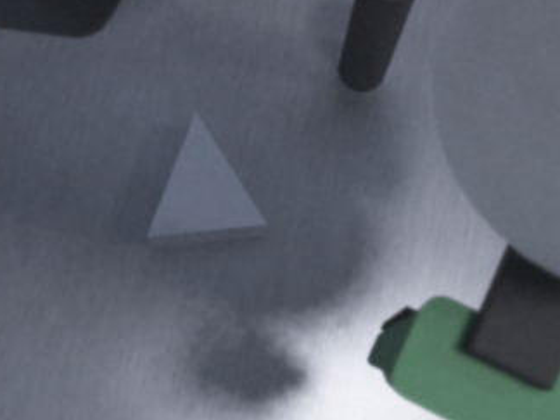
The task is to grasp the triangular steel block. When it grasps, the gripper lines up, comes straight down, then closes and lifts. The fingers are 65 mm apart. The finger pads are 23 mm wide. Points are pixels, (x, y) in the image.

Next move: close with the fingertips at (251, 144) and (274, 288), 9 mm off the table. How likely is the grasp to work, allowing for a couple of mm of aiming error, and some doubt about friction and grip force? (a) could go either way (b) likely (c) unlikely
a
